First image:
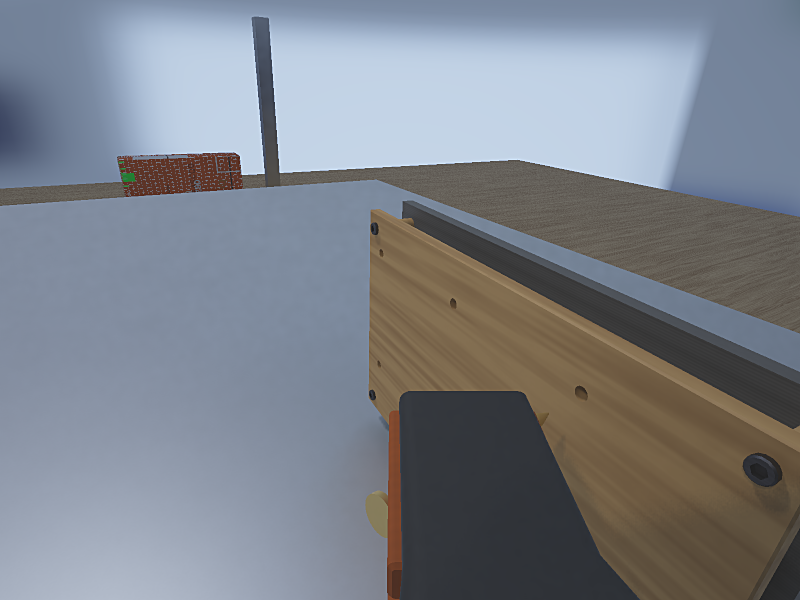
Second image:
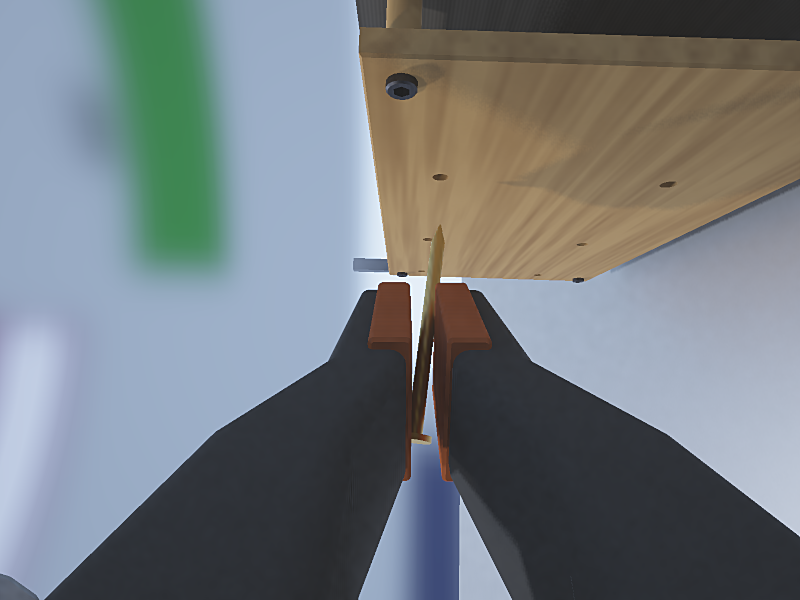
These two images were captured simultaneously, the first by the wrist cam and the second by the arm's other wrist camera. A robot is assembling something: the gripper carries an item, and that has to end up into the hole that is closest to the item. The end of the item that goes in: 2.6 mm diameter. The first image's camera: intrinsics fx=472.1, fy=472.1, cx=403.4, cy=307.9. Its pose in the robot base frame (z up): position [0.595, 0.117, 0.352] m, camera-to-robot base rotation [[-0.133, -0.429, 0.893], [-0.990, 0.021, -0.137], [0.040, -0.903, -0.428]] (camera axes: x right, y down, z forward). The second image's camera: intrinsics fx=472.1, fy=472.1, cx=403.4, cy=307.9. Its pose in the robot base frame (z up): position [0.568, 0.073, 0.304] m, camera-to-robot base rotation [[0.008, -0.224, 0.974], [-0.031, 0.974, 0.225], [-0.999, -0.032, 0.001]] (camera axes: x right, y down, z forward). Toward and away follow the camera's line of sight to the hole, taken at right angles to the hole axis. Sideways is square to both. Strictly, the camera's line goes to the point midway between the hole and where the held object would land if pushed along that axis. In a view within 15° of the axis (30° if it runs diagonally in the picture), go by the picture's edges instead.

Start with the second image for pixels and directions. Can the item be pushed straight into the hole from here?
Not yet. Swing the item's back end 5° right and 15° away from the camera, pivoting on its leading end. Shift the item 1.9 mm away from the camera. Then slide it straight in.
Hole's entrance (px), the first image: [581, 393]
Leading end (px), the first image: [548, 413]
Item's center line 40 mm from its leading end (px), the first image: [389, 509]
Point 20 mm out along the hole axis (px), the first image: [502, 421]
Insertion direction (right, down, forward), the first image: [0.88, -0.17, 0.44]
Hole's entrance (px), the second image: [440, 177]
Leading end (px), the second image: [440, 225]
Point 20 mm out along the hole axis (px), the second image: [438, 273]
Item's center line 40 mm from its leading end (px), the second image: [414, 430]
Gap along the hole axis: 10.7 mm
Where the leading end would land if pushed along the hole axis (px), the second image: [441, 173]
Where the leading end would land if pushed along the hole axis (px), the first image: [588, 399]
